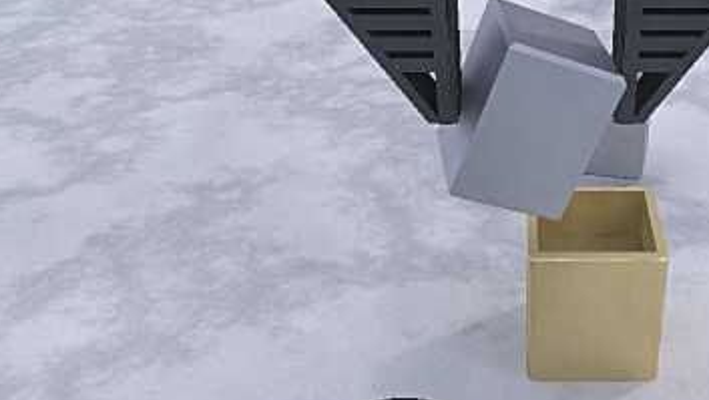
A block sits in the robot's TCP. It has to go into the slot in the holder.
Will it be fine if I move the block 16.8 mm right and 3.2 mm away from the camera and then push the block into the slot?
No. Tilt the block's rear end 23 degrees left, pivoting on its leading end. Twist it 12 degrees clockwise, as seen from its rear end. Then make that move, and guide it straight in.

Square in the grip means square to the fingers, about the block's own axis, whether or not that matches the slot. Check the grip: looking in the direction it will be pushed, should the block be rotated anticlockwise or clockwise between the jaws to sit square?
It should be rotated clockwise between the jaws.

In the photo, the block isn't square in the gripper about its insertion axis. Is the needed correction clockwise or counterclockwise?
Clockwise

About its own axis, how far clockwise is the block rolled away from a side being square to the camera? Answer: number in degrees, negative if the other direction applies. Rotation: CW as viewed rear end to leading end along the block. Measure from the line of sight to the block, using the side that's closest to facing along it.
-21
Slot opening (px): (594, 220)
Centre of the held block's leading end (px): (494, 178)
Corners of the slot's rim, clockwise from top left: (537, 191), (644, 191), (657, 252), (537, 252)
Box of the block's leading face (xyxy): [440, 139, 552, 220]
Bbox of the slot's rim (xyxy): [537, 191, 657, 252]
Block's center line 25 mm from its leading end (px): (554, 43)
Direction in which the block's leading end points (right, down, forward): [-0.38, 0.80, 0.47]
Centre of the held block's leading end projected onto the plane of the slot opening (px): (496, 229)
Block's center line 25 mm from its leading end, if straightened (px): (490, 32)
